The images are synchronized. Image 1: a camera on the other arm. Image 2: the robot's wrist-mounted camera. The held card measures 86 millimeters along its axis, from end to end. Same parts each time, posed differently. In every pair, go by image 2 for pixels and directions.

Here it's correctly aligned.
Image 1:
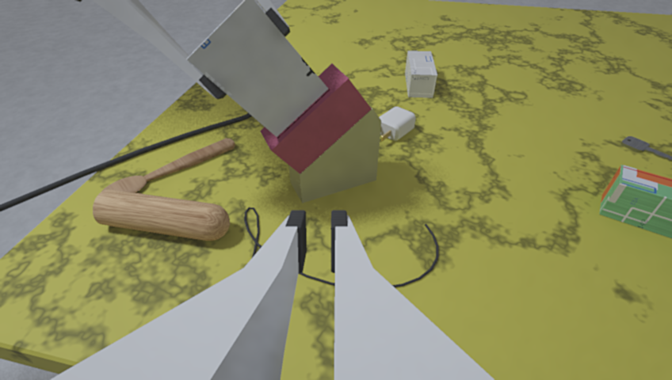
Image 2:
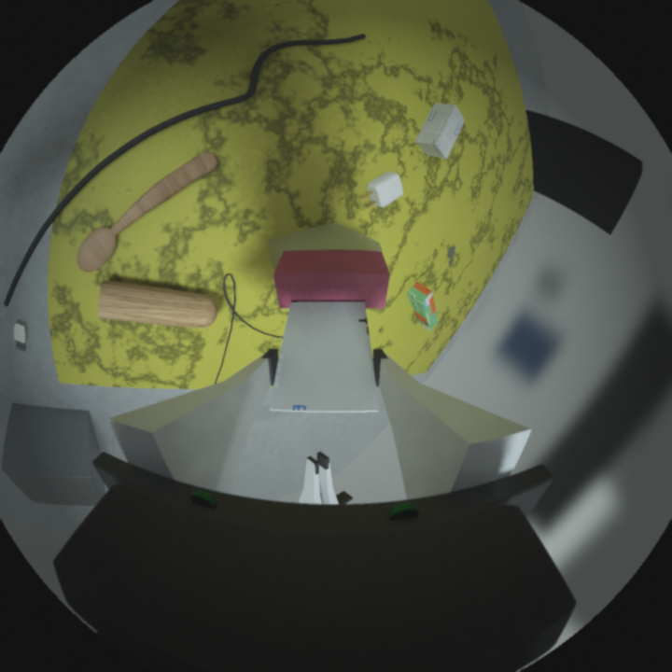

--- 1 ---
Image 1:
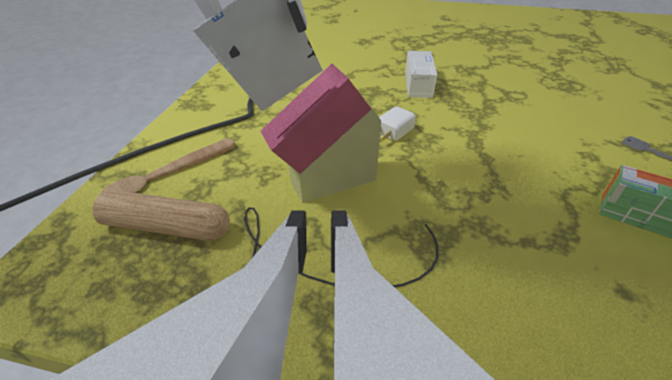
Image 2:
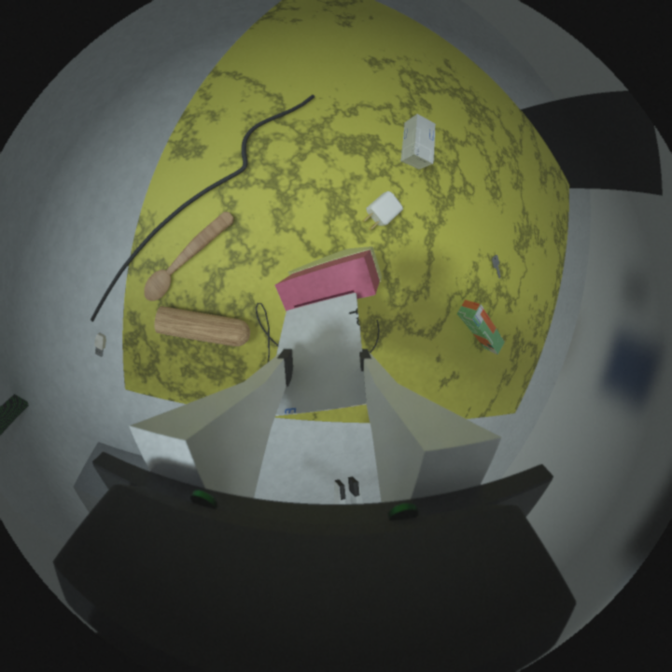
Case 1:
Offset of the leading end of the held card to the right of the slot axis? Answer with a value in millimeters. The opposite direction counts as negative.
4.4

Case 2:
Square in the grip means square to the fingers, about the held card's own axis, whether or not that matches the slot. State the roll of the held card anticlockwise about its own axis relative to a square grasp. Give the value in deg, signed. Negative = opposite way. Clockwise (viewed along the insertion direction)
17.6
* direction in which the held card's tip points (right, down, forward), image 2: [0.00, -0.72, 0.70]

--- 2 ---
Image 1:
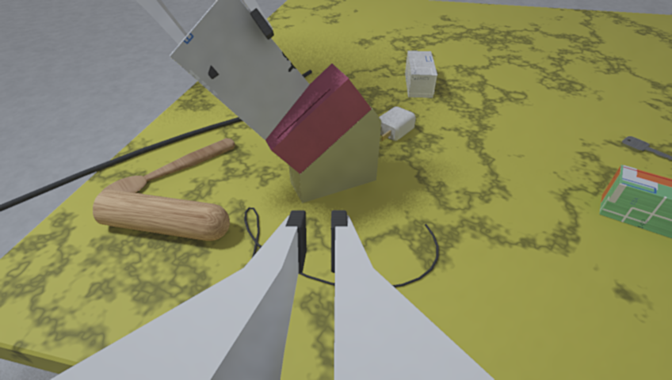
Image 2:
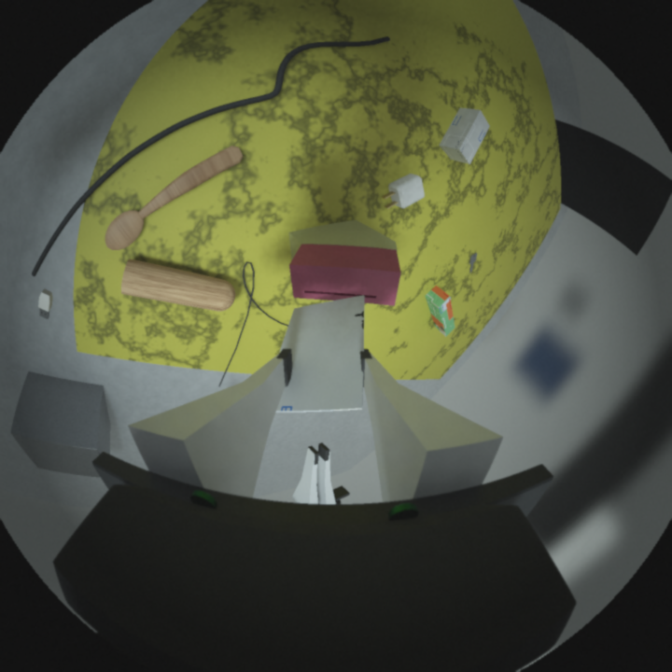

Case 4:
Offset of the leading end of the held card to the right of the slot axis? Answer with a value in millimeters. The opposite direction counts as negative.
-7.3

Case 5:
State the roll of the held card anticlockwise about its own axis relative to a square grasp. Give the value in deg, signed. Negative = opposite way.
16.8
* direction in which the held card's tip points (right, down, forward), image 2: [0.09, -0.72, 0.69]

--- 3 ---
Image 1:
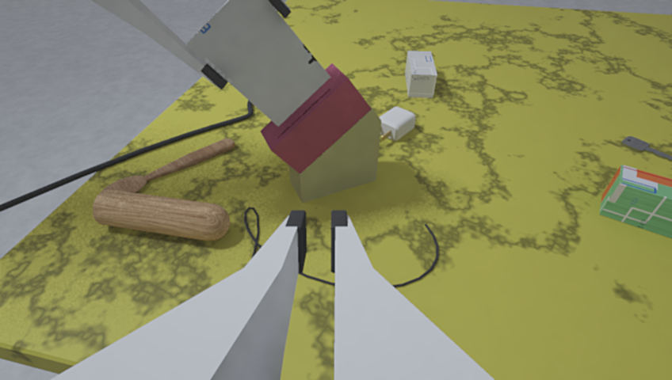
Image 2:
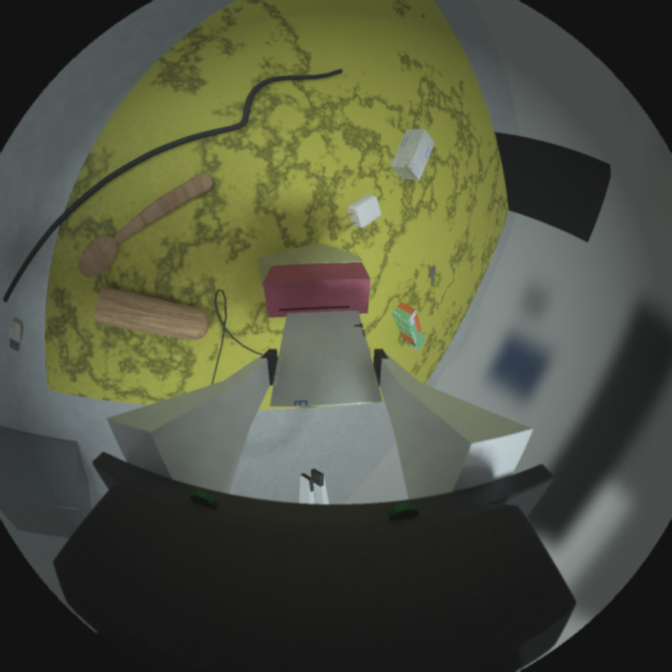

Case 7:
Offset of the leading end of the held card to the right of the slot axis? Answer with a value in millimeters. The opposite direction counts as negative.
6.8

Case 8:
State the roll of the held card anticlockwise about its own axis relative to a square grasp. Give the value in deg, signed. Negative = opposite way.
0.3
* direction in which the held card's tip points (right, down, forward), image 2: [-0.06, -0.59, 0.81]

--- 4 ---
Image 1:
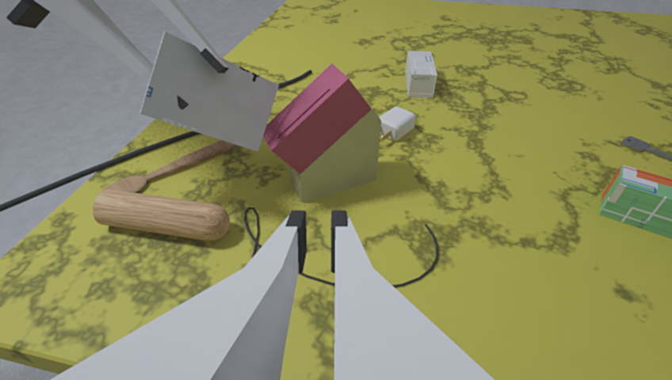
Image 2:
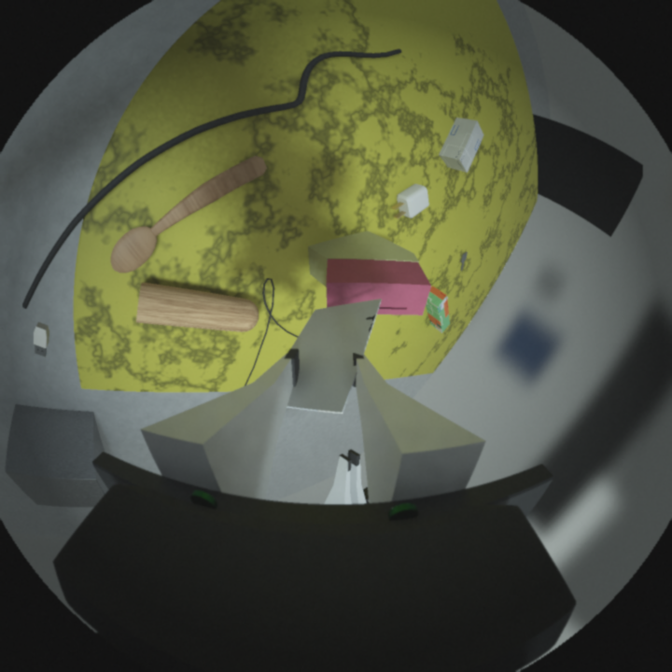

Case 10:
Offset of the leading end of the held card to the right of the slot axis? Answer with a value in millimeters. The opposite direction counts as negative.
-20.2

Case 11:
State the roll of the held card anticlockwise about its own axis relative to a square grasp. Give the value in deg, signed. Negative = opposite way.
24.9
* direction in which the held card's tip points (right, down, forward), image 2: [0.32, -0.68, 0.66]
